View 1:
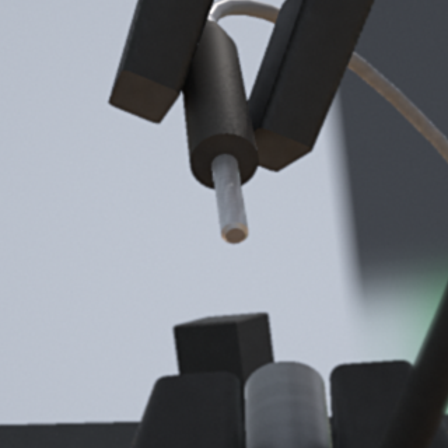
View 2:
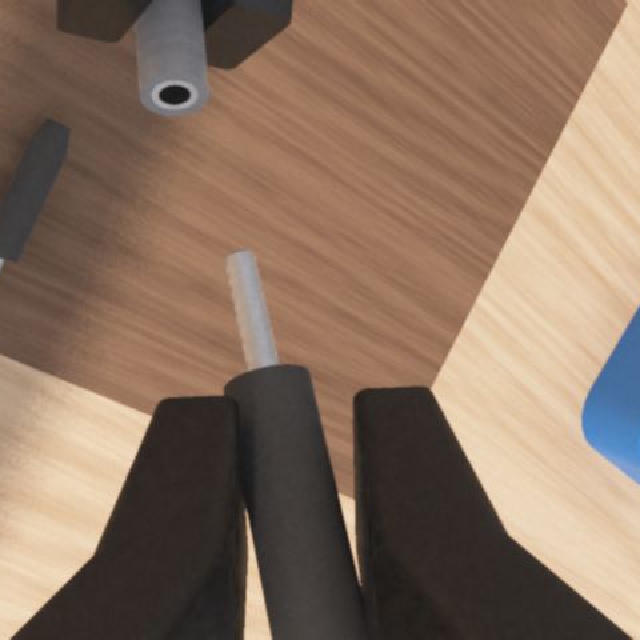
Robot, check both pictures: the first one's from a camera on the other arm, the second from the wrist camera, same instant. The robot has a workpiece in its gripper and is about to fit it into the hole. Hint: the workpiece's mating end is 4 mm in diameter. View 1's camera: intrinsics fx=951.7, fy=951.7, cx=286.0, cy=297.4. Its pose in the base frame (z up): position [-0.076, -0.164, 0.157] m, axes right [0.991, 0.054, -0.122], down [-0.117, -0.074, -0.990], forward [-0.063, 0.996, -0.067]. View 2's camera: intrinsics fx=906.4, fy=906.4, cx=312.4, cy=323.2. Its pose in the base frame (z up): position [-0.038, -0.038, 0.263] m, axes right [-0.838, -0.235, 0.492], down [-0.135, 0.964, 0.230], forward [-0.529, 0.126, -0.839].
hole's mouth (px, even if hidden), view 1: [285, 389]
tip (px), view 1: [235, 235]
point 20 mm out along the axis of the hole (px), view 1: [278, 285]
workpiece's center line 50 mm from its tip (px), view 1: [209, 60]
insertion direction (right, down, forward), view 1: [0.05, 0.65, -0.76]
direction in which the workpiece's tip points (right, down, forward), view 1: [0.13, 0.68, -0.72]
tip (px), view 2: [239, 255]
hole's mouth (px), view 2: [174, 95]
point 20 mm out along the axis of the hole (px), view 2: [184, 217]
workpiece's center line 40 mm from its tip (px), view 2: [305, 562]
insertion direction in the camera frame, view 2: [-0.12, -0.91, 0.39]
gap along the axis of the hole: 27 mm
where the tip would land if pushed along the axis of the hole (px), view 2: [221, 86]
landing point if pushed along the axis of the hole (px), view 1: [237, 370]
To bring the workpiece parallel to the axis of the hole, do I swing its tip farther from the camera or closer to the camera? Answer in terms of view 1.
closer
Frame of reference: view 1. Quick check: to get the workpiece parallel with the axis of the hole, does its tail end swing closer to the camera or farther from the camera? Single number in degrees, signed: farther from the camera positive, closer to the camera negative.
3
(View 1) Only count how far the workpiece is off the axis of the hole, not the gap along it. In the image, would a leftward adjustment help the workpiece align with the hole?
No
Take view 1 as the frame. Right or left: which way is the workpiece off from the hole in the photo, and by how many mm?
Left, 6 mm
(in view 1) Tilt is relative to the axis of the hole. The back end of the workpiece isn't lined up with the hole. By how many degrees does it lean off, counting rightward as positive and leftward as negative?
-5°
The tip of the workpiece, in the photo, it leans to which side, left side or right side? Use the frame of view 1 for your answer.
right
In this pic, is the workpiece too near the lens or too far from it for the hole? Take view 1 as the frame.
Too near
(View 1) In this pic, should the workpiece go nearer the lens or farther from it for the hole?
Farther
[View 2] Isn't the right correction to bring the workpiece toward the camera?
No
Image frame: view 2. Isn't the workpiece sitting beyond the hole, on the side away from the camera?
No
